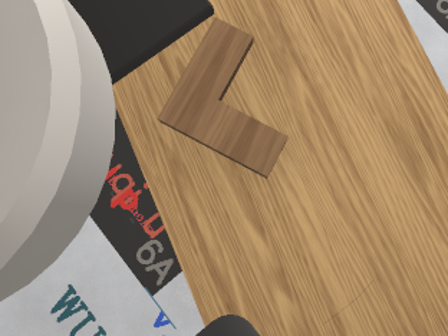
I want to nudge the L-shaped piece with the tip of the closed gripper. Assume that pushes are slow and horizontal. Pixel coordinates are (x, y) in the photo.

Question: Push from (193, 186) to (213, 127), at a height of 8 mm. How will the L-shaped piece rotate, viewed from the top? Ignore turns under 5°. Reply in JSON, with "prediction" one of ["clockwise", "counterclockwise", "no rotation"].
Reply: {"prediction": "no rotation"}

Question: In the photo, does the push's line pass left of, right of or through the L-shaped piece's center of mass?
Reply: Through it

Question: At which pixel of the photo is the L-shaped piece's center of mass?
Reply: (220, 102)

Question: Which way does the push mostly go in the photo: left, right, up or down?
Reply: up
